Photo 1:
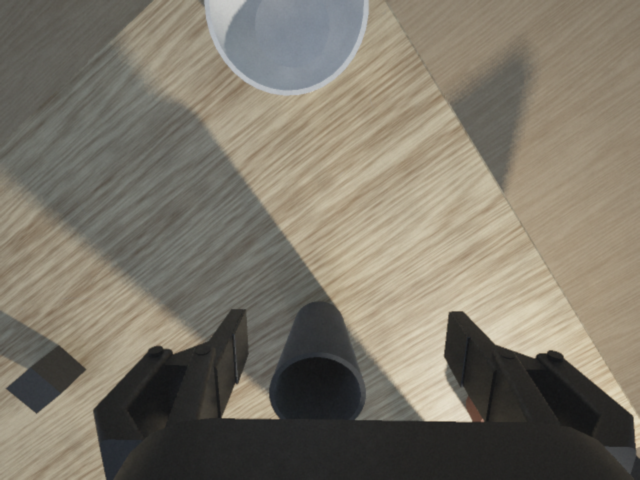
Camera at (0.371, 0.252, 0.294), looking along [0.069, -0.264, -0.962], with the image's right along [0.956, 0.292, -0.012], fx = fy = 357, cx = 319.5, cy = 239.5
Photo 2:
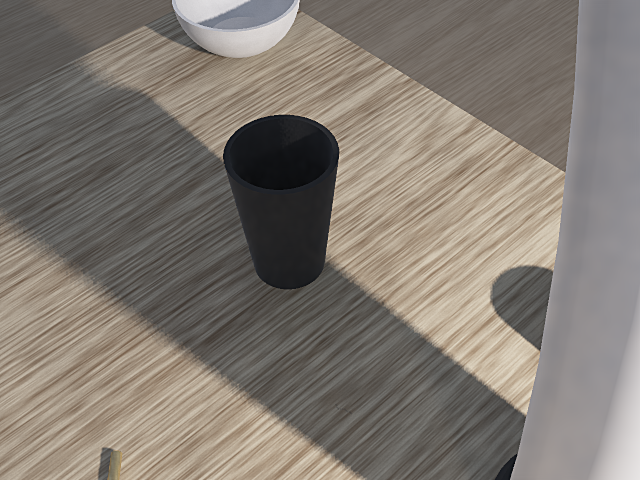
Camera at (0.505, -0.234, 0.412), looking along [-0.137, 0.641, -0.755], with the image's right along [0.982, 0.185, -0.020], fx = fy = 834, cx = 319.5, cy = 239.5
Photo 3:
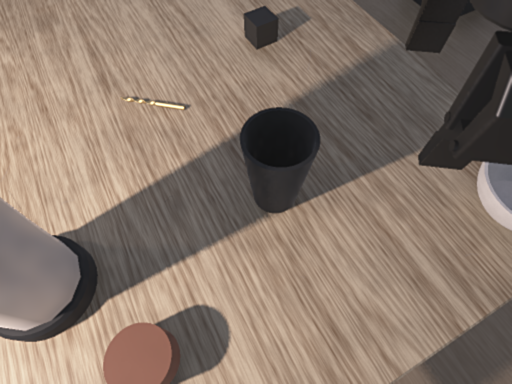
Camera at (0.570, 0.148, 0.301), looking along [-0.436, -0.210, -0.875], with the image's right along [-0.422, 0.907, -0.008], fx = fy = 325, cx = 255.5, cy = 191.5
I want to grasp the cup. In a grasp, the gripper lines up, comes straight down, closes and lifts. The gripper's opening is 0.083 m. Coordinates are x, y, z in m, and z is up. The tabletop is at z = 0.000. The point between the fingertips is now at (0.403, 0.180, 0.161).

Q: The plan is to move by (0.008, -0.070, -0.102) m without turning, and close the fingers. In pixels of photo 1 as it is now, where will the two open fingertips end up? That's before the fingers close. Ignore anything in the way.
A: (264, 343) and (375, 345)

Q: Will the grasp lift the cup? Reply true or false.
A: true

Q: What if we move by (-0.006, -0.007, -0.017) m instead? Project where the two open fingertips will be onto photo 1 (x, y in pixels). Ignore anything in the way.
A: (239, 322) and (415, 324)

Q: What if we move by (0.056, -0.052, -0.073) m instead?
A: (333, 363) and (458, 365)

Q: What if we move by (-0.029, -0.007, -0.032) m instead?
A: (202, 296) and (366, 297)

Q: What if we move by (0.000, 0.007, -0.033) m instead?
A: (264, 285) and (429, 287)
